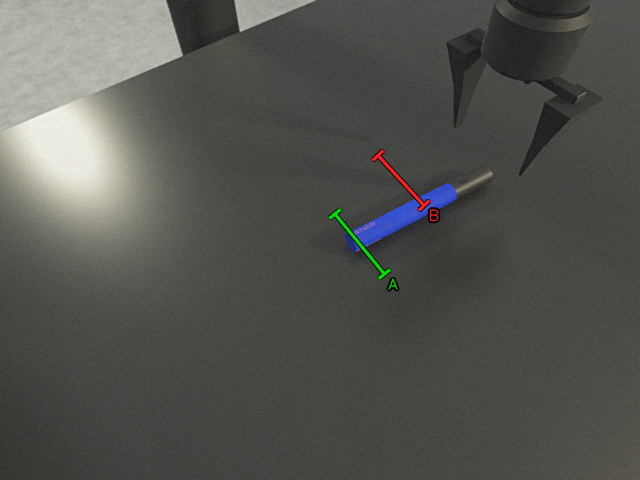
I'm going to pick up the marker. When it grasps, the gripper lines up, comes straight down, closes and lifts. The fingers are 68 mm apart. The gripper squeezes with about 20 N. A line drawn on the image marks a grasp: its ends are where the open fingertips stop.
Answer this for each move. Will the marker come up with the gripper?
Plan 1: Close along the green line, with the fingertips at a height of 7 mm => Yes.
